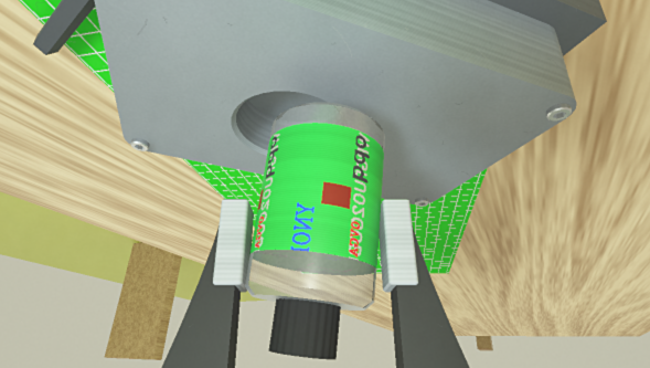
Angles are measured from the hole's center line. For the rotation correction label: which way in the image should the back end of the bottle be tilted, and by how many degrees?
Right, 4°
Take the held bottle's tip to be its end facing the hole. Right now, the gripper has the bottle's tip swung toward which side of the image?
Right
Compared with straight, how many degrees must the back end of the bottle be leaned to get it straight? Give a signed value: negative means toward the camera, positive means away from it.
-6°
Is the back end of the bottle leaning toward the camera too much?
No
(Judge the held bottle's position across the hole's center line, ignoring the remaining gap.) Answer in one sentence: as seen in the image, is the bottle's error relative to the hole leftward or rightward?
Its error is rightward.
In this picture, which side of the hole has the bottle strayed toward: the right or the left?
It has strayed toward the right.
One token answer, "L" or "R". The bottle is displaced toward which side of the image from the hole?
R
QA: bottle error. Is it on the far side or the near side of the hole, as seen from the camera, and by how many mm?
Near side, 12.7 mm
